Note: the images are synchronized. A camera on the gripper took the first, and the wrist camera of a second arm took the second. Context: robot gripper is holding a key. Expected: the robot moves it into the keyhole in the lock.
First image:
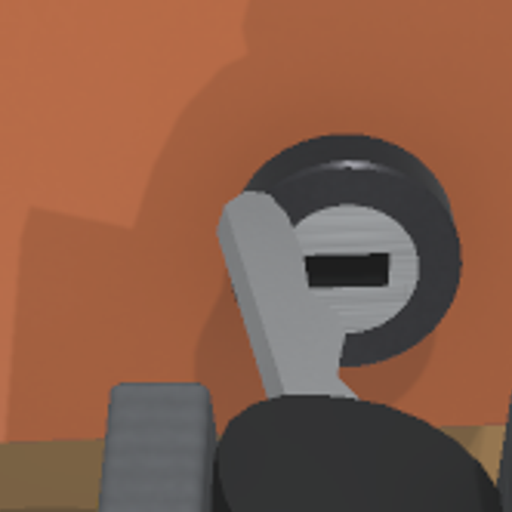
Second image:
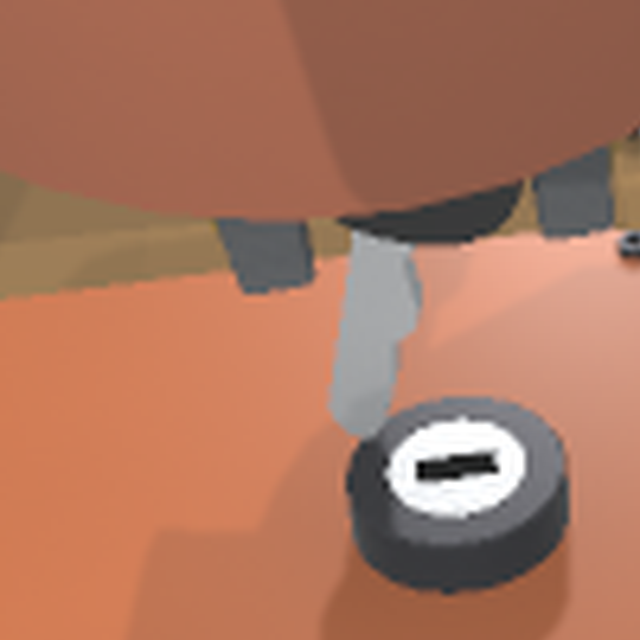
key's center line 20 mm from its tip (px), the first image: (301, 345)
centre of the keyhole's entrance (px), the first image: (346, 270)

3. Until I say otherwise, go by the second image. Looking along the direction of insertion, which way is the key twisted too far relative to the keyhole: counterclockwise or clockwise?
clockwise

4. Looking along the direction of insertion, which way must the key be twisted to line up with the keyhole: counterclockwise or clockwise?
counterclockwise
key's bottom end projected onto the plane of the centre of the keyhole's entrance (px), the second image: (364, 430)
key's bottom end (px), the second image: (363, 427)
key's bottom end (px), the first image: (253, 205)

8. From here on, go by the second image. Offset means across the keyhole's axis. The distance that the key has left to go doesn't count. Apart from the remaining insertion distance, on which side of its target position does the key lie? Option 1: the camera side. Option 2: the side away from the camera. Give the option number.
2

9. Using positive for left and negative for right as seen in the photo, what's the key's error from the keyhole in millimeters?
+8.4 mm

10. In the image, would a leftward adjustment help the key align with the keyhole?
No

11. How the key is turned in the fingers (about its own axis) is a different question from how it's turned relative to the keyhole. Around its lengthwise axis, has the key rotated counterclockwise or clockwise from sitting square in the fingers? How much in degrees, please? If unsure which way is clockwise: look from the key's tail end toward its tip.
19° clockwise
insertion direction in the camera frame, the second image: [-0.05, 0.79, 0.62]

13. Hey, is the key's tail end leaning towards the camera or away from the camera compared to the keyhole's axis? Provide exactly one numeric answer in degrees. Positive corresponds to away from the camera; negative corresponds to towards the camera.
-8
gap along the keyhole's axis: 0.5 mm

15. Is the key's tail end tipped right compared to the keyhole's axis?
yes

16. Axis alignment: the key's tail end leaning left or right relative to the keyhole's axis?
right
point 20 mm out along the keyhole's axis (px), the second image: (441, 311)
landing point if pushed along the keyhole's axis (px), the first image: (253, 202)
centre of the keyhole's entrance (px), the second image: (456, 467)
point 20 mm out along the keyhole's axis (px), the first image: (361, 388)
